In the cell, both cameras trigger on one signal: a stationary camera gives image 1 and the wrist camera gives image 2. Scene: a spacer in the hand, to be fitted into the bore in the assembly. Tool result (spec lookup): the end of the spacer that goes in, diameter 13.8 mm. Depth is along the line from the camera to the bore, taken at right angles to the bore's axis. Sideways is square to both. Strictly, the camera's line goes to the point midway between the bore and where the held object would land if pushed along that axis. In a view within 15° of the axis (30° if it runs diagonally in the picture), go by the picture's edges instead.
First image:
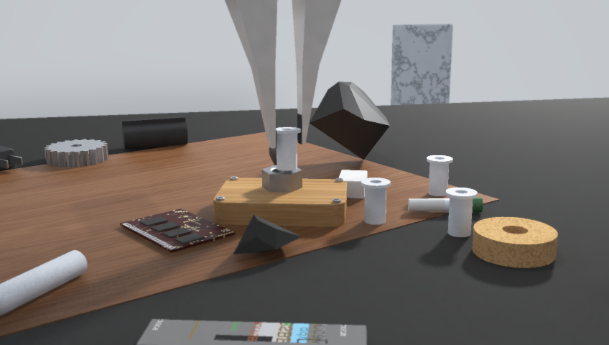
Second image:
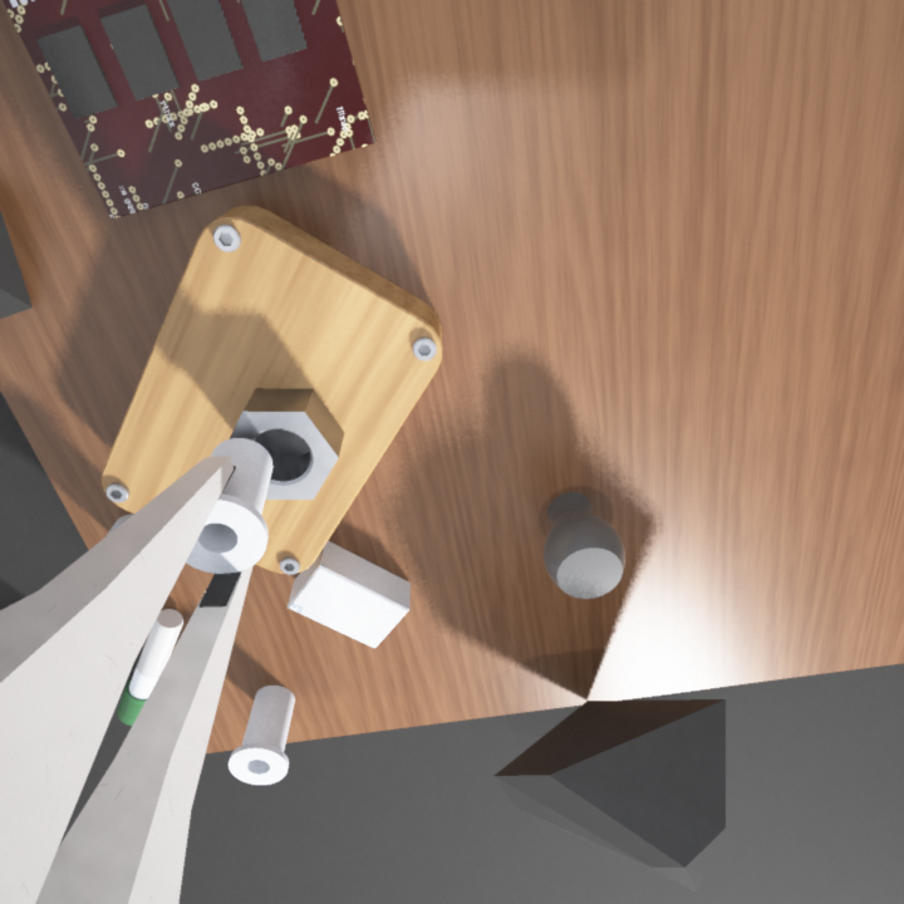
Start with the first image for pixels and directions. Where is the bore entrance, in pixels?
(281, 169)
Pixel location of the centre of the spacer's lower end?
(287, 168)
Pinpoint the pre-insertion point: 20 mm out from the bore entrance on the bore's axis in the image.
(281, 140)
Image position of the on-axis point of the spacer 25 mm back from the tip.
(286, 131)
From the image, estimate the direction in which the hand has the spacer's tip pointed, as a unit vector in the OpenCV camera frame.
[0.00, 0.98, 0.19]
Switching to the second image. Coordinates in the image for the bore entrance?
(279, 457)
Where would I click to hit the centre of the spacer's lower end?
(242, 463)
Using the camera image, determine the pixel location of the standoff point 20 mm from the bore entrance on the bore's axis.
(260, 506)
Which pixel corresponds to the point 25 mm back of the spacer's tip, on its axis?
(219, 532)
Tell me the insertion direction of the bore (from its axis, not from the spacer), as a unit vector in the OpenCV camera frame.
[-0.03, -0.50, 0.87]
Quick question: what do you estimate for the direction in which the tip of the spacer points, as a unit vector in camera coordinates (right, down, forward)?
[-0.09, -0.53, 0.84]
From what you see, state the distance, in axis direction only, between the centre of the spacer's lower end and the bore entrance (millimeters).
2.5 mm
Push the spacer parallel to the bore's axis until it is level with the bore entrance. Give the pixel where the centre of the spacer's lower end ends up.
(244, 458)
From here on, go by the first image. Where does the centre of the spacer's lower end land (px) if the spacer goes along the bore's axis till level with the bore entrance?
(287, 172)
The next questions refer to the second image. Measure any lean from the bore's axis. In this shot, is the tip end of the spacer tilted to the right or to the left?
It's tilted to the left.
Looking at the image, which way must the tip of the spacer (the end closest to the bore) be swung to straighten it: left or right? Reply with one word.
right
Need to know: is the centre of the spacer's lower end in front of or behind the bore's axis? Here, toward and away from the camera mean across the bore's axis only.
behind
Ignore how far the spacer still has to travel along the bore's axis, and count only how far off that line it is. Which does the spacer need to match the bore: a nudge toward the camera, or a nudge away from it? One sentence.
It needs a nudge toward the camera.
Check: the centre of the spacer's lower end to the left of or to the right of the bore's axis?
left
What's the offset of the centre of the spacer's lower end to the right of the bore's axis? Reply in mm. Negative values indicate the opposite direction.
-7.1
